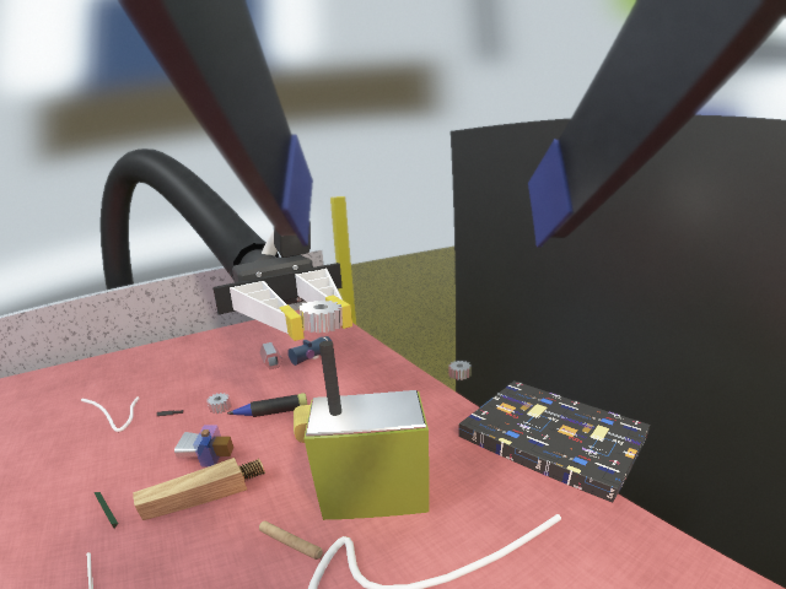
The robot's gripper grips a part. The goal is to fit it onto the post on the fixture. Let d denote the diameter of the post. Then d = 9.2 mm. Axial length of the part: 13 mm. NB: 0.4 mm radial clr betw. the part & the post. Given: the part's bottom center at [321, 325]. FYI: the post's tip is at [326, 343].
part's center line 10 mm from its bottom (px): [320, 310]
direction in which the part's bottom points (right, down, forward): [-0.02, 0.95, 0.30]
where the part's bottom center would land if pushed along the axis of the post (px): [323, 340]
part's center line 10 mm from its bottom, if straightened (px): [319, 310]
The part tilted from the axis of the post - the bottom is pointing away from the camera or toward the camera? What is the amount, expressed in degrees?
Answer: 1 degree away
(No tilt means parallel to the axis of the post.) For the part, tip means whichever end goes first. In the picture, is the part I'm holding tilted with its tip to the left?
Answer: Yes
